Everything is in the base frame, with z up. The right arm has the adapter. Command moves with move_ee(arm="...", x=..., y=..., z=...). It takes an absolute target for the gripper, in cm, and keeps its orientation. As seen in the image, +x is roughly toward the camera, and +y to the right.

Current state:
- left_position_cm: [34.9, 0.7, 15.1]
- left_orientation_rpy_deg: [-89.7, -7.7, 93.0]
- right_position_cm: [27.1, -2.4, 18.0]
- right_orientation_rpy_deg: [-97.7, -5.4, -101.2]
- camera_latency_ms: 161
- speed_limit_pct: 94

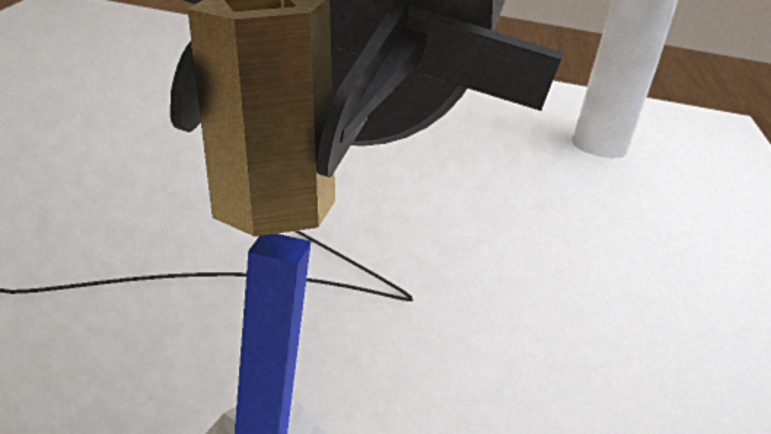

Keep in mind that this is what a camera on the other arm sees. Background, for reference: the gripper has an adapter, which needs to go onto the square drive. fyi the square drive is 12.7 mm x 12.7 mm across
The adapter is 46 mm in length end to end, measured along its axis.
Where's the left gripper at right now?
[34.9, 0.7, 15.1]

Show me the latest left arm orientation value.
[-89.7, -7.7, 93.0]

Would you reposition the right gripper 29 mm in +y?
move_ee(arm="right", x=27.1, y=0.5, z=18.0)

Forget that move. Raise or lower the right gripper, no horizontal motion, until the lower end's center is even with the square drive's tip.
move_ee(arm="right", x=27.1, y=-2.4, z=17.0)
